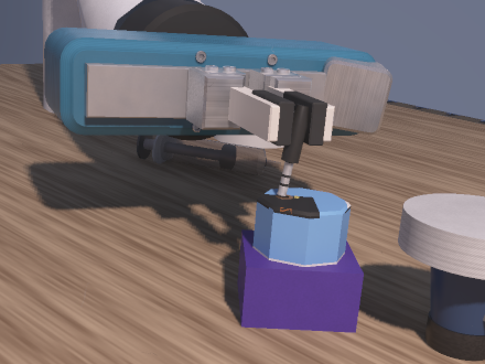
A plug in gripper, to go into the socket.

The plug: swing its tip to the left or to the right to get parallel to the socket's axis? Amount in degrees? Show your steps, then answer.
Tip at [281, 196]
30 mm back along its center line: [299, 119]
If it were straight, that would be at [288, 118]
The difference has a component of 10.9 px to the right
At about 2.66 px/mm, that's 10.9 / 2.66 = 4.1 mm
Its upper end leans asin(4.1 / 30) = 8° that way, so its tip points to the left
Answer: 8° right
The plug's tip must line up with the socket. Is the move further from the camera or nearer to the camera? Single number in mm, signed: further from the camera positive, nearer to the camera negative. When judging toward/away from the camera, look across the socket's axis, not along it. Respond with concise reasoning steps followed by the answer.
Tip at [281, 196], socket at [284, 196]
Gap along the axis ≈ 0.3 mm
Pushed straight in, it lands at [281, 196]
Its miss has a component of 0.4 px nearer to the camera
Scale that way ≈ 0.69 px/mm
Offset = 0.4 / 0.69 = 0.6 mm
Answer: 0.6
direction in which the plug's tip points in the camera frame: [-0.22, 0.94, 0.26]
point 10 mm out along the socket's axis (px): [286, 171]
